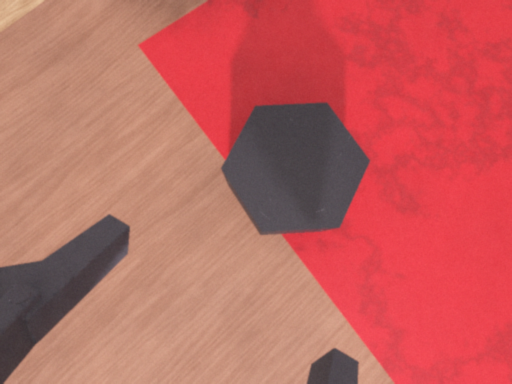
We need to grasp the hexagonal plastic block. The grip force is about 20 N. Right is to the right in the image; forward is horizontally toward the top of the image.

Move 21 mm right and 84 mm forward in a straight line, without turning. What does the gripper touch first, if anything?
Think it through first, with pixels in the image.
Path of the gripper's tip: [222, 296] to [277, 82]
Height above the table: 79 mm to 79 mm
Nothing is in the way.
Answer: Nothing
